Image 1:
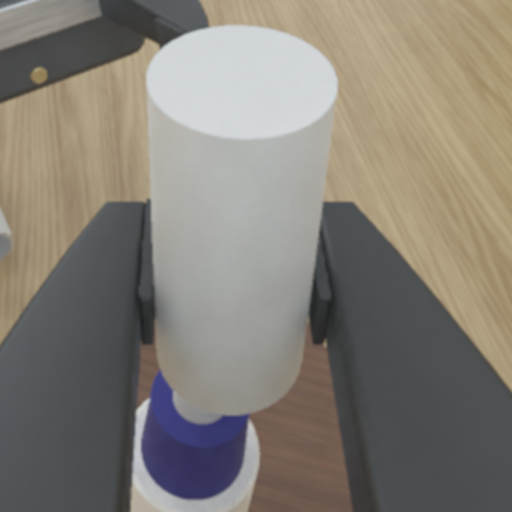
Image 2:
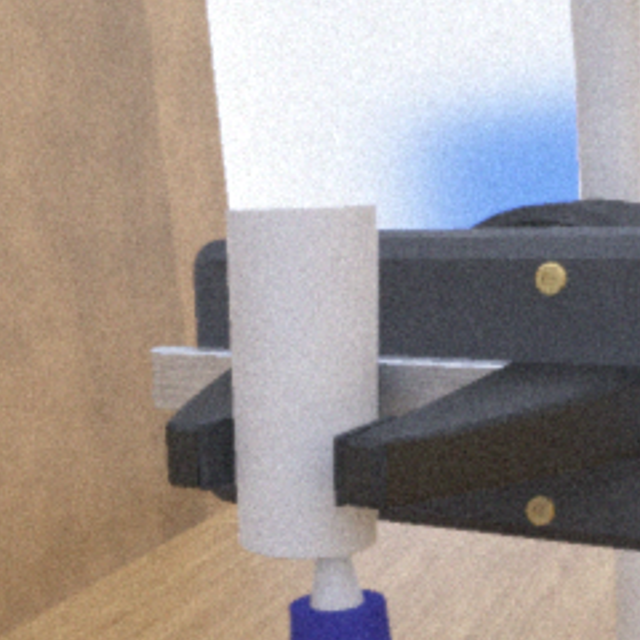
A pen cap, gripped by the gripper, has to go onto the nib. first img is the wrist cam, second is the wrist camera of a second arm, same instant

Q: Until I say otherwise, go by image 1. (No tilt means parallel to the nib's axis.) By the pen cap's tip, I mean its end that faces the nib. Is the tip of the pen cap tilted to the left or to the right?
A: The tip is tilted to the right.
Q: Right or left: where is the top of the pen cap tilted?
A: left
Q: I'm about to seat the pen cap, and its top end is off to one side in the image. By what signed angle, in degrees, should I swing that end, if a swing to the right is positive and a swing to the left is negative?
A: 5°
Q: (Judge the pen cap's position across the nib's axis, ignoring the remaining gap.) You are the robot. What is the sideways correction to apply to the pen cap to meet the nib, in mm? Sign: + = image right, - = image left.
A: -2.7 mm
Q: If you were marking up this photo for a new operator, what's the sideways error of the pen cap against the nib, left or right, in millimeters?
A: Right, 2.7 mm
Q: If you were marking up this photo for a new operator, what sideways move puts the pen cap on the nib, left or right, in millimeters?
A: Left, 2.7 mm
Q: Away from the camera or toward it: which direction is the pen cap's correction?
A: Toward the camera.
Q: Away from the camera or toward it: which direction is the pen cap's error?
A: Away from the camera.
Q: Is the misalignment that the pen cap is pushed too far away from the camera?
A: Yes
